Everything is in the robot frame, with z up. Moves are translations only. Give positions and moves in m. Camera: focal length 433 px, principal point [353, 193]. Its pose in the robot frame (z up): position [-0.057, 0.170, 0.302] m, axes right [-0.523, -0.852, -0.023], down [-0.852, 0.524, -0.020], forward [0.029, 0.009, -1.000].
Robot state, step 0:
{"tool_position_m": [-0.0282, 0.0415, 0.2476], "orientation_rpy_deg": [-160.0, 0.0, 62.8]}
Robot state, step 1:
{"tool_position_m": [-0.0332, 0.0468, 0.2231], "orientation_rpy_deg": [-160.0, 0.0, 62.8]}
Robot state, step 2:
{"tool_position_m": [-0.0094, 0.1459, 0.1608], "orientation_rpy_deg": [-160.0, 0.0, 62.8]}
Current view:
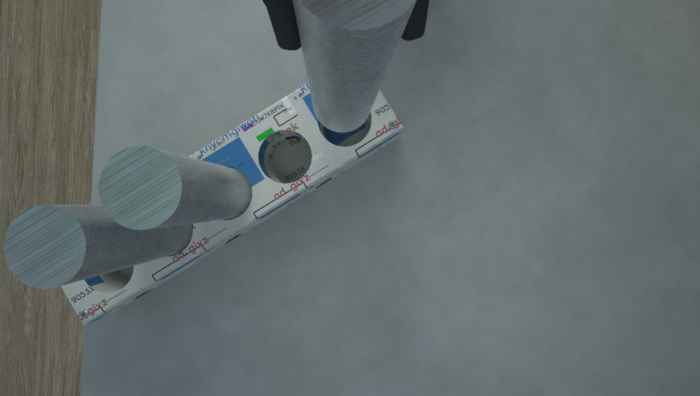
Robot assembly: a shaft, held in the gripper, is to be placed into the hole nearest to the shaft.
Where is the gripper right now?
[-0.0094, 0.1459, 0.1608]

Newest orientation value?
[-160.0, 0.0, 62.8]

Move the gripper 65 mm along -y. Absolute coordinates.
[-0.0094, 0.0809, 0.1608]

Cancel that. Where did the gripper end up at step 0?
[-0.0282, 0.0415, 0.2476]

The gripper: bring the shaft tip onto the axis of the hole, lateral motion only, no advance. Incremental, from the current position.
[-0.0032, 0.0017, 0.0000]
